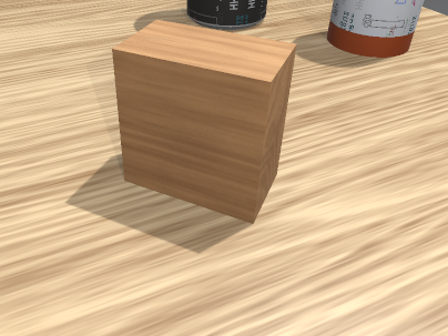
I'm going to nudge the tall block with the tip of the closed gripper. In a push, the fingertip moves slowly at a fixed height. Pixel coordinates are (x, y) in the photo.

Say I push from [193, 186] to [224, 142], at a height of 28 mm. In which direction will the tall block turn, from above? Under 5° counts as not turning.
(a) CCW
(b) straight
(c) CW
a

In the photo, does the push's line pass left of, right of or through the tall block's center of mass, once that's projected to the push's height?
Right of it

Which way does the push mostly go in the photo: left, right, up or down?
up
